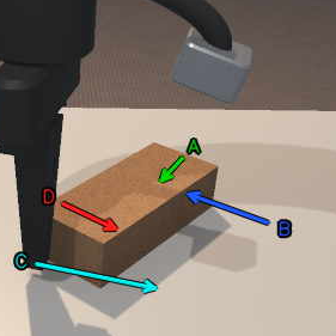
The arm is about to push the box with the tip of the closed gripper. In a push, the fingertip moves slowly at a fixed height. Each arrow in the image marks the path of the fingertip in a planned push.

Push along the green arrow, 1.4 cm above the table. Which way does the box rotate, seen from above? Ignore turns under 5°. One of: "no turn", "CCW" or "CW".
no turn
